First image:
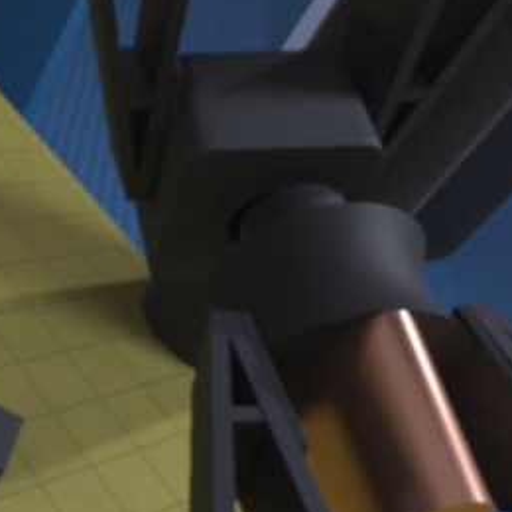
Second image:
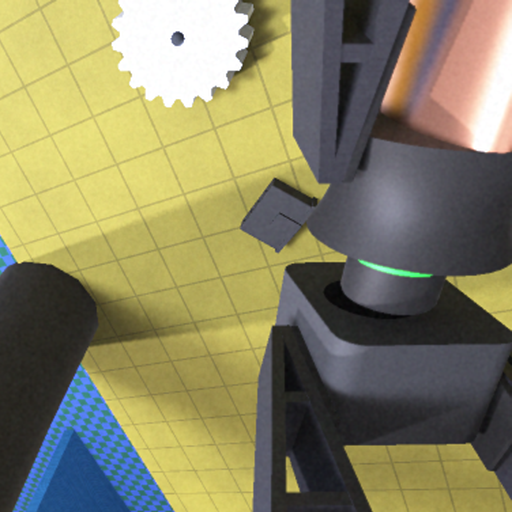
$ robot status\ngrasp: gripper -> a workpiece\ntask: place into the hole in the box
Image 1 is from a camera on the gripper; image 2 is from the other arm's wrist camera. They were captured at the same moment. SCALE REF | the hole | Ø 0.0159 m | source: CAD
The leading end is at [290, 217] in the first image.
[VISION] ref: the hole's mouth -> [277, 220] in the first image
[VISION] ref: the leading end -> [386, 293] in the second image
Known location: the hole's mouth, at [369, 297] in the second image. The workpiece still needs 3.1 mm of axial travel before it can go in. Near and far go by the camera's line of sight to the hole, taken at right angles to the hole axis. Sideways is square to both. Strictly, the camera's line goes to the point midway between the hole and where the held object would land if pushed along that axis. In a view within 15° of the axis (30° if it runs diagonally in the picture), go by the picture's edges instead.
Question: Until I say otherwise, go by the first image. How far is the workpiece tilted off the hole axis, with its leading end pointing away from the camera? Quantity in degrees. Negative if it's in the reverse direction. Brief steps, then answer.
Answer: If it were straight, the workpiece would be seen about 55° from end-on
It's seen about 53° from end-on
Its tail end leans 55 - 53 = 2° towards the camera, so its leading end points away from the camera
Answer: 2
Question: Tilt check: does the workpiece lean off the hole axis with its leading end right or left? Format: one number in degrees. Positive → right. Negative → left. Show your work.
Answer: Leading end at [290, 217]
30 mm back along its center line: [350, 386]
If it were straight, that would be at [349, 390]
The difference has a component of 2.8 px right
At about 8.14 px/mm, that's 2.8 / 8.14 = 0.3 mm
Its tail end leans asin(0.3 / 30) = 1° that way, so its leading end points left
Answer: -1
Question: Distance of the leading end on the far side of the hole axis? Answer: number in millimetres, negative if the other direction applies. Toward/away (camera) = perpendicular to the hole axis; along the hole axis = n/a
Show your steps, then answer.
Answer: The first image: leading end at [290, 217], hole at [277, 220]
The second image: leading end at [386, 293], hole at [369, 297]
Let g be the gap along the axis, d the offset away from the first image's camera, and s the offset to the right in the first image
s ≈ 2.0 mm
In the first image it looks 0.2 mm out along the axis: 0.82 g + 0.58 d = 0.2
In the second image it looks 2.4 mm across the axis (right is positive): -0.84 d - 0.54 s = 2.4
Solving: g = 3.2 mm, d = -4.1 mm
Answer: -4.1
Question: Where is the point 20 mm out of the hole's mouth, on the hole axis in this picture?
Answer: [311, 326]
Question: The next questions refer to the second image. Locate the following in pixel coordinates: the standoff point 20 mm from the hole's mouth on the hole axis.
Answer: [397, 190]
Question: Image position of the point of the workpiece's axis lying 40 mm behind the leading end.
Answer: [464, 39]
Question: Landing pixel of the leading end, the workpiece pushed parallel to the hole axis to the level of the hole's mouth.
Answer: [382, 309]
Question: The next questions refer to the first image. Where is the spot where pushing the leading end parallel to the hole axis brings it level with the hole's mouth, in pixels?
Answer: [285, 201]
